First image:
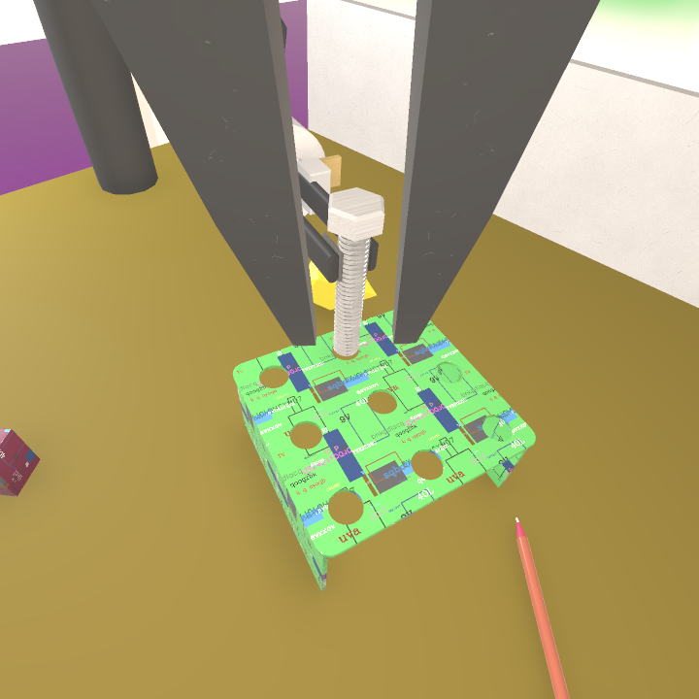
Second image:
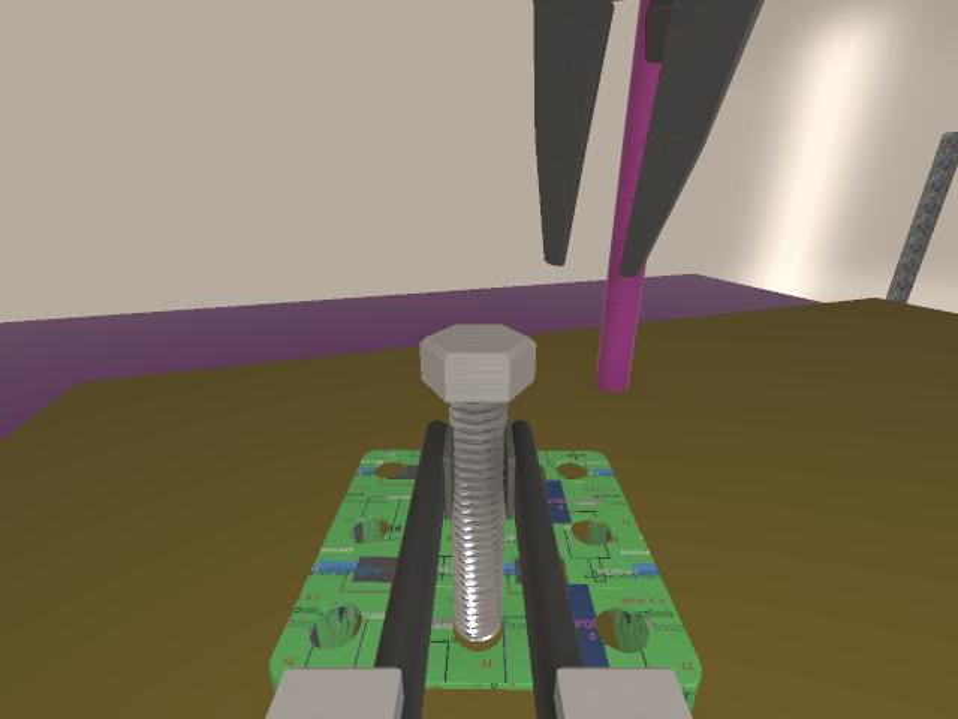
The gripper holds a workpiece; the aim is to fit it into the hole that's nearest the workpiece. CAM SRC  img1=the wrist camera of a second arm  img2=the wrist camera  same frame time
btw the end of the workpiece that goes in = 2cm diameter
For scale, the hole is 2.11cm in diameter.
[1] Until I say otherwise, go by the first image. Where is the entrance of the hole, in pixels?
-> [345, 349]
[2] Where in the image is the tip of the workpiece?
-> [345, 347]
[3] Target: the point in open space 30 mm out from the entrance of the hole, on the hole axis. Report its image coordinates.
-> [347, 321]
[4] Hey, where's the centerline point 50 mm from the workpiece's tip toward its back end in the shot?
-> [349, 297]
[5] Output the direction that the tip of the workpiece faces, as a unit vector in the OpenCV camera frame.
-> [-0.06, 0.67, 0.74]
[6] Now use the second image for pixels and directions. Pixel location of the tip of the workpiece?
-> [478, 620]
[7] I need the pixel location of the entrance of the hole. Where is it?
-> [478, 625]
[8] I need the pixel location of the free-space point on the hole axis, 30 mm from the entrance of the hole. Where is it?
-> [477, 571]
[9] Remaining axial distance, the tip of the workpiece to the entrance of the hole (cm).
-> 0.3 cm
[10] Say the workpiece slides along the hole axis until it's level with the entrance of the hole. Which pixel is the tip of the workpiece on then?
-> [478, 625]
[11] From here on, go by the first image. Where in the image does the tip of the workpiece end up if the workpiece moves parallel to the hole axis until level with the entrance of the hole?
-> [345, 350]
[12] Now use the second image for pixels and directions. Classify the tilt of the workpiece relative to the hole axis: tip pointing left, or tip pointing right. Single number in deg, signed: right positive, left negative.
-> 0
